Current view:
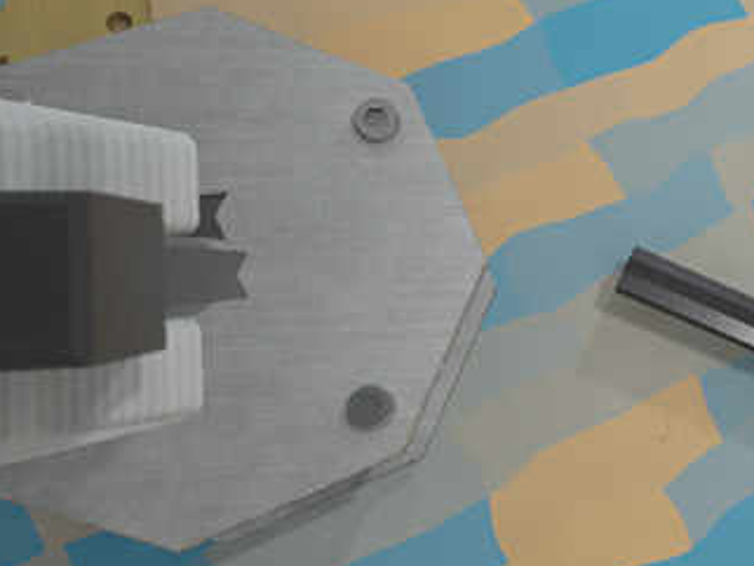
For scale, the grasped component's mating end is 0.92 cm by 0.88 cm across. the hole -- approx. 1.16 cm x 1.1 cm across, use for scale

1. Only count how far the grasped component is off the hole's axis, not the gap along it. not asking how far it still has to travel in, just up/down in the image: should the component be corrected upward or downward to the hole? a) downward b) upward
b

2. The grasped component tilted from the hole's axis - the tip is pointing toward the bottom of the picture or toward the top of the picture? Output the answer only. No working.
Up

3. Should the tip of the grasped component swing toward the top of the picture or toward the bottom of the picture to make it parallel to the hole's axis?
Down

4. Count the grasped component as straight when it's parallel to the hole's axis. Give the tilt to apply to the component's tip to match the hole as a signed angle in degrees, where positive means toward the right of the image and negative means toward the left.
+3.5°

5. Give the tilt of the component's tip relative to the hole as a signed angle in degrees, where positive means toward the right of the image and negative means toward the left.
-3.5°
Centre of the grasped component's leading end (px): (212, 275)
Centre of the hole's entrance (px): (187, 215)
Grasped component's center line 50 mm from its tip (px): (39, 280)

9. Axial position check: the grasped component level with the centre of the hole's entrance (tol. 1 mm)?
No
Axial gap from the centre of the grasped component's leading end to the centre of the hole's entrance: 28 mm
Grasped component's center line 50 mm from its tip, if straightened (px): (8, 149)
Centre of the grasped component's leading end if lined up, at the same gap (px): (111, 159)
